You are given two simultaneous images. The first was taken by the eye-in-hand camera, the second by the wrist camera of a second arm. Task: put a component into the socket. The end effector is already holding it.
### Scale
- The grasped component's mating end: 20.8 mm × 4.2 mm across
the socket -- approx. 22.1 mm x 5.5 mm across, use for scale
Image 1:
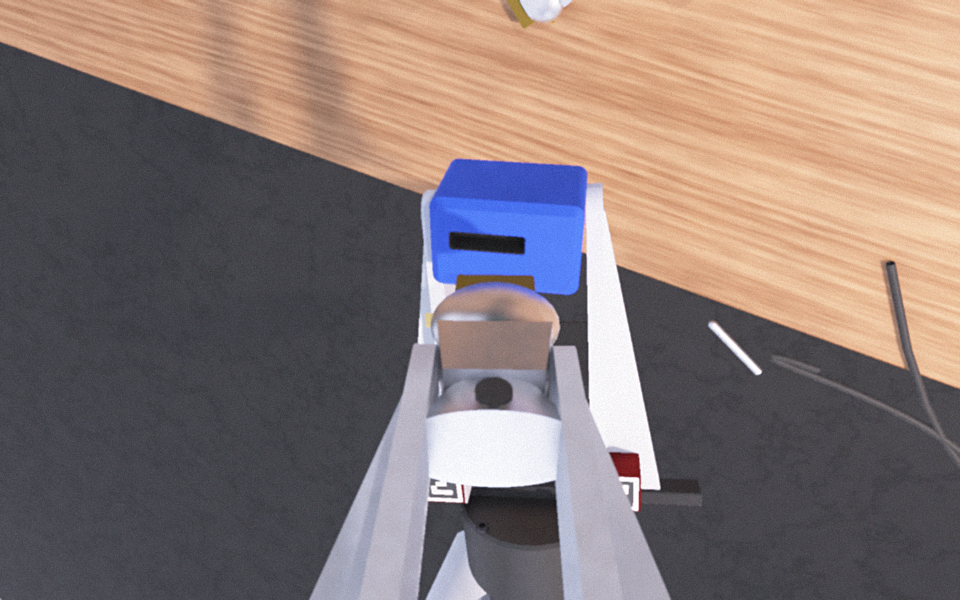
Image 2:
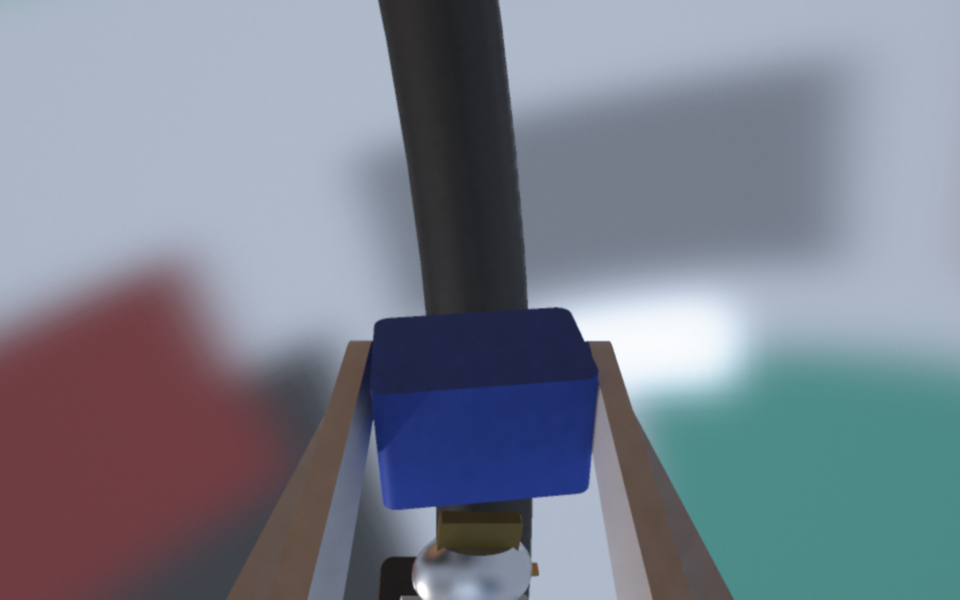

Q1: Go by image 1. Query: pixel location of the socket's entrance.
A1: [486, 243]

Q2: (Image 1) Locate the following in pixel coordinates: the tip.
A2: [495, 281]

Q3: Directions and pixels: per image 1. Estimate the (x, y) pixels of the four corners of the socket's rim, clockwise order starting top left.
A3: [449, 232], [524, 237], [524, 254], [449, 248]

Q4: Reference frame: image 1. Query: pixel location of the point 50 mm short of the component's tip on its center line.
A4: [493, 411]

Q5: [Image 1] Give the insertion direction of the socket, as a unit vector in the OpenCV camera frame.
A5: [0.16, -0.55, 0.82]

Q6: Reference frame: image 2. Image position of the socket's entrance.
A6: [501, 455]

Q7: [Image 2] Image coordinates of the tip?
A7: [481, 517]

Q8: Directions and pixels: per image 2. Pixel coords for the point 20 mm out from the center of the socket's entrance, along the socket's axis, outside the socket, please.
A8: [501, 516]

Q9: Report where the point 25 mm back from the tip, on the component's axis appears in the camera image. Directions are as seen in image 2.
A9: [470, 587]

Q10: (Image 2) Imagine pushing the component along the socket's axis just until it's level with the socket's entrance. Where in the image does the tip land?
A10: [480, 460]

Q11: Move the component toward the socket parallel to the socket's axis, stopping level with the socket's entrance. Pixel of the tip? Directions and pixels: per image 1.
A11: [504, 248]

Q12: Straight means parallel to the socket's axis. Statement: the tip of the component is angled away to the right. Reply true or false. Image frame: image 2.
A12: true

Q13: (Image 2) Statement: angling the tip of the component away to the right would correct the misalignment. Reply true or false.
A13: false

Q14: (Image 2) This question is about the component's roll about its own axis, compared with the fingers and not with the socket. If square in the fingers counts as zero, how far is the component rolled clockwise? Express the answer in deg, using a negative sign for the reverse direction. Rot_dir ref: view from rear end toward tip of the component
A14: 0

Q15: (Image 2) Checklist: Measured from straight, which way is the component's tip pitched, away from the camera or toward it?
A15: The tip is pitched 2° away from the camera.

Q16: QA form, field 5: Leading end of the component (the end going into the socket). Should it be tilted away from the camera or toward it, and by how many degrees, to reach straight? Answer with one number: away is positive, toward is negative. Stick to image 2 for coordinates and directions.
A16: -2°

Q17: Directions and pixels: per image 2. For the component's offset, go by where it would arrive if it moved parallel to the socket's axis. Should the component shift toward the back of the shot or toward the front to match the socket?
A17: Toward the back

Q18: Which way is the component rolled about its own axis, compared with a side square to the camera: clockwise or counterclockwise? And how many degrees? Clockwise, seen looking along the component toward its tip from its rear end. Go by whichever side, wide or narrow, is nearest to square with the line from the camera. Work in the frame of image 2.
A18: Clockwise, 13°

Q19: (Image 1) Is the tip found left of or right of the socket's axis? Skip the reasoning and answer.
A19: Right

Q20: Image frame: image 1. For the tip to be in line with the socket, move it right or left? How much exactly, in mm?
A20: Left, 5 mm
